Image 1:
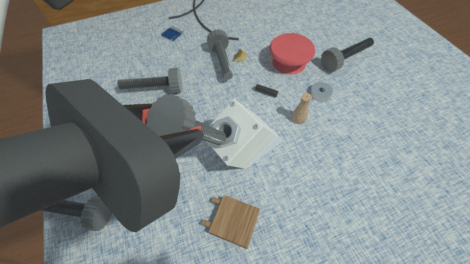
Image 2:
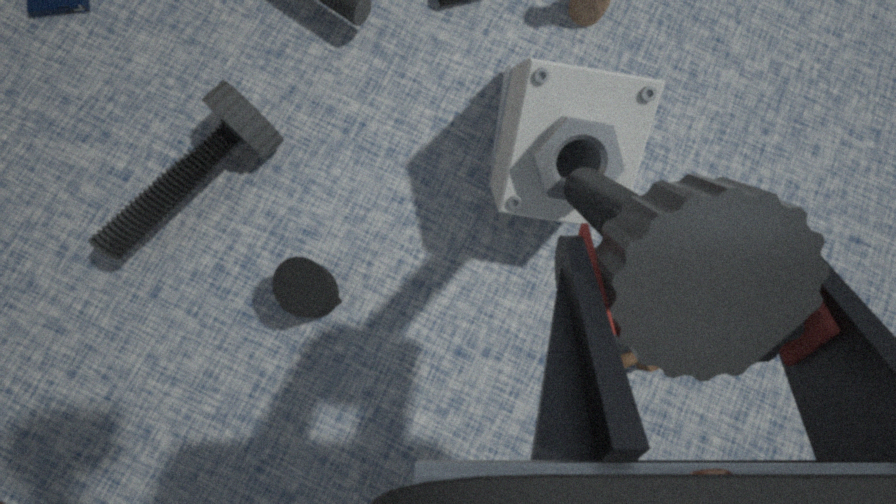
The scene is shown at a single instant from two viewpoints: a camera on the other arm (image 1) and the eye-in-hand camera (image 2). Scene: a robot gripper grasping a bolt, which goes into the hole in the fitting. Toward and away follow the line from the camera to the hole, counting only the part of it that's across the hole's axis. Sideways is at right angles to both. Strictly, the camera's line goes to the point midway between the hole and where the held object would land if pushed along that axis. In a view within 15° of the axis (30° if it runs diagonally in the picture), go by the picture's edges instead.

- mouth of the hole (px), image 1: (224, 131)
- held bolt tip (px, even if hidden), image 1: (220, 138)
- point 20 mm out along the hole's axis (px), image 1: (215, 127)
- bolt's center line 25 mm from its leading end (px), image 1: (209, 134)
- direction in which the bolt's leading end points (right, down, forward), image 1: [0.39, 0.20, 0.90]
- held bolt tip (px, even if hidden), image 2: (583, 187)
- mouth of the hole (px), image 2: (579, 162)
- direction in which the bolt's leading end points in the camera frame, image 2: [0.03, -0.34, 0.94]
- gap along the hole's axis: 1.2 mm
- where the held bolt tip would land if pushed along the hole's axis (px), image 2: (582, 186)
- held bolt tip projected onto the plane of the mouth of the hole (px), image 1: (220, 138)

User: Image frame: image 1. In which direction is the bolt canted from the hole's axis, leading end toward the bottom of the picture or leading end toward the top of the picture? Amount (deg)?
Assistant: 0.0°
